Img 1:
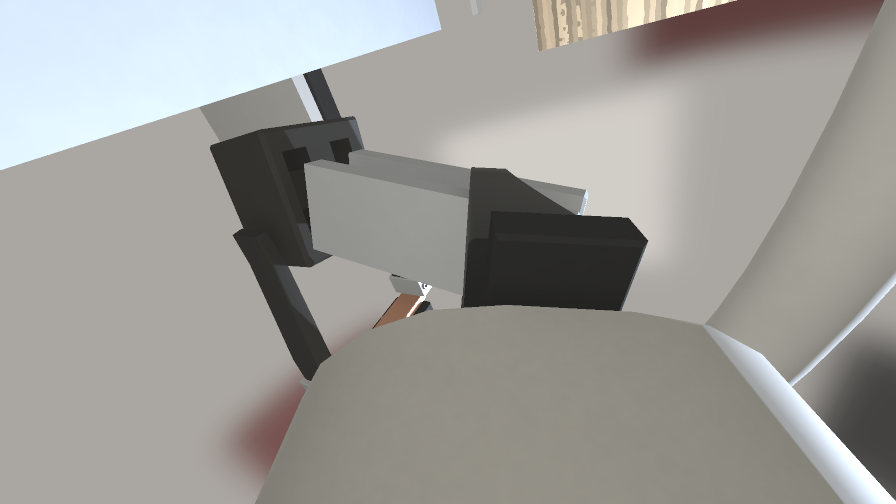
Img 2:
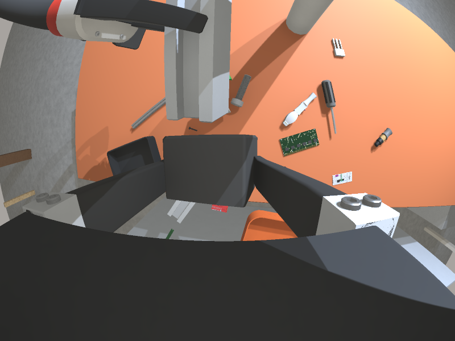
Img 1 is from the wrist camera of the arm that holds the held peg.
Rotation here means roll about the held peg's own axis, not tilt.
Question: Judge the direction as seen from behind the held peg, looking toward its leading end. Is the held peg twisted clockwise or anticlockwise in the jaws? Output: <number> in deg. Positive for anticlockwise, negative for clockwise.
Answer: -5
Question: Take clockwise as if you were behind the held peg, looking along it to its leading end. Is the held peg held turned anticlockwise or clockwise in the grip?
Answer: Clockwise
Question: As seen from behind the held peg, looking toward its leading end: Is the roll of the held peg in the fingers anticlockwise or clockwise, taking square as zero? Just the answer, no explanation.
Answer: Clockwise
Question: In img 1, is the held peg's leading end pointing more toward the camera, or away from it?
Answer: Away
